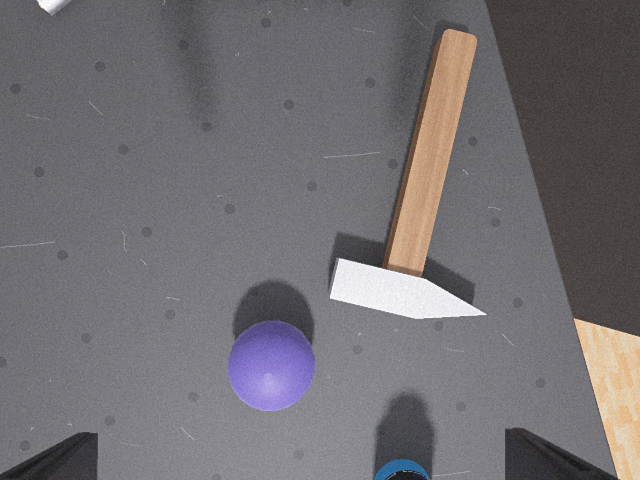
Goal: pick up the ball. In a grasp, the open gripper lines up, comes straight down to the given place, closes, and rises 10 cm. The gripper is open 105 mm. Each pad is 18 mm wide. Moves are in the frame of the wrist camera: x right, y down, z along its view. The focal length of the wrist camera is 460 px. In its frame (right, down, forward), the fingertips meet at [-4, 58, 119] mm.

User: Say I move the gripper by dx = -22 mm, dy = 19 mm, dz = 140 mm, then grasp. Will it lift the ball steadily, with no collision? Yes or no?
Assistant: No

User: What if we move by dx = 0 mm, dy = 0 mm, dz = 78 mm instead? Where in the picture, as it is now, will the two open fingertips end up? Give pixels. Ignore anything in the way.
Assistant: [187, 375] and [431, 374]

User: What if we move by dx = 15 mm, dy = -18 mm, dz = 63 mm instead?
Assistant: [214, 340] and [478, 339]
